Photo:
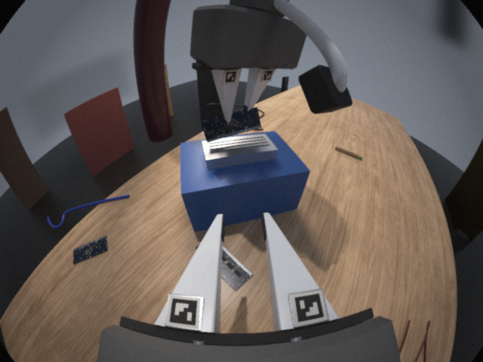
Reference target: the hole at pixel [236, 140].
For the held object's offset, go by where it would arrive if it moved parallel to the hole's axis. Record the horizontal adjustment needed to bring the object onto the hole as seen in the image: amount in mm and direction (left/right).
3 mm right

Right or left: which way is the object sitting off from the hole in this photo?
left

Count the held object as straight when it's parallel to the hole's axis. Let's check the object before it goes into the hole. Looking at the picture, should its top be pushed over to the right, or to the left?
Right

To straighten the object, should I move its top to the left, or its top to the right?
Top to the right

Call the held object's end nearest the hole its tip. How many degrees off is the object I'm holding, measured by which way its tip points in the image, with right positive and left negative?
13°

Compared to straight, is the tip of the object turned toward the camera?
Yes
